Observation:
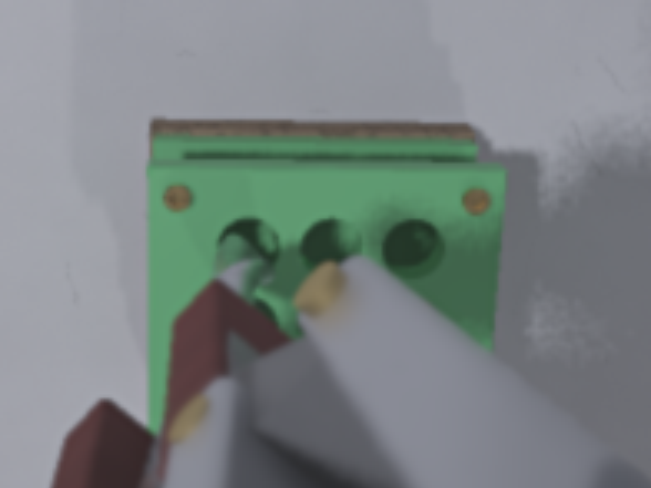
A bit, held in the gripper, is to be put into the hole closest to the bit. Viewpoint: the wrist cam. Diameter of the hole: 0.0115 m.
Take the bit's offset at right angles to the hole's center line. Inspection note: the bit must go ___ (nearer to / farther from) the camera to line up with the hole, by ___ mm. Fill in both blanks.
Nearer to, 1.1 mm

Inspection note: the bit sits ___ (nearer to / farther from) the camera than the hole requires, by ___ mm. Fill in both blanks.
Farther from, 1.1 mm

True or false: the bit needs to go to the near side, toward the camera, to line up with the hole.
True

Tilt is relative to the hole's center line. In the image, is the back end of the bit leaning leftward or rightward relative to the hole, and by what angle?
Leftward, 5°

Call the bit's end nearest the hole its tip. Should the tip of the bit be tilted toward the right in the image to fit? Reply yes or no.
no

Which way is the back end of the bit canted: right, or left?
It's canted left.
